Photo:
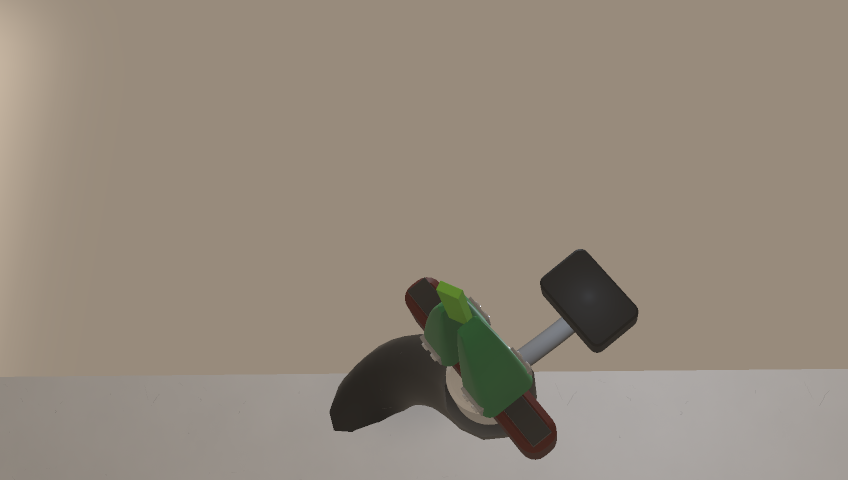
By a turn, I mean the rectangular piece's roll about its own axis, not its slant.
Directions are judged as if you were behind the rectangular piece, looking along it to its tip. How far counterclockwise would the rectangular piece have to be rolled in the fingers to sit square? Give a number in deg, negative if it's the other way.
27
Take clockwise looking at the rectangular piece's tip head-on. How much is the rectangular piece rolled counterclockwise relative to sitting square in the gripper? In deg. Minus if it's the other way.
27
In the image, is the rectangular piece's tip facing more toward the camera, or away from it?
Toward
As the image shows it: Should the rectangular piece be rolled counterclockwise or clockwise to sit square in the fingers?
Clockwise
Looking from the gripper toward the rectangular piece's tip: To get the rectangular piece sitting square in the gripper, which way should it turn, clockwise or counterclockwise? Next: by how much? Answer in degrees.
Counterclockwise, 27°
